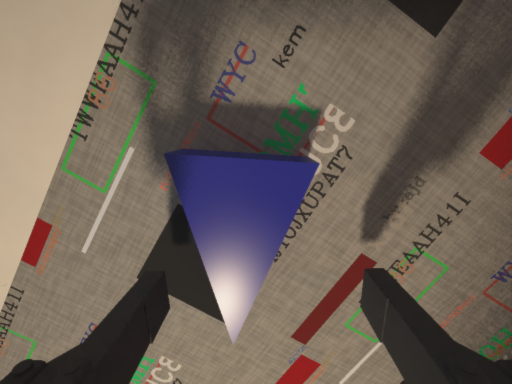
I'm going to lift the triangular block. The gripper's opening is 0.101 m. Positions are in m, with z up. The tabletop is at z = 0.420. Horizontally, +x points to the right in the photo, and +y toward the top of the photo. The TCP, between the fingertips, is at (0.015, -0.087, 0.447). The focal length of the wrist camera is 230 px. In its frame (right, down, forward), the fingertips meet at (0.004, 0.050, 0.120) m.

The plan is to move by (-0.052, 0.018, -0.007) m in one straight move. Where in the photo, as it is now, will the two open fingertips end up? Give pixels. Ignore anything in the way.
(72, 250) and (260, 248)

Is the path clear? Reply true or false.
false

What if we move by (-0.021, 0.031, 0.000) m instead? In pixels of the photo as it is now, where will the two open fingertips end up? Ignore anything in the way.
(118, 236) and (324, 232)

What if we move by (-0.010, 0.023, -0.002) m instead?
(145, 248) and (344, 245)

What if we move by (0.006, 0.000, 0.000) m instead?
(179, 290) and (373, 288)
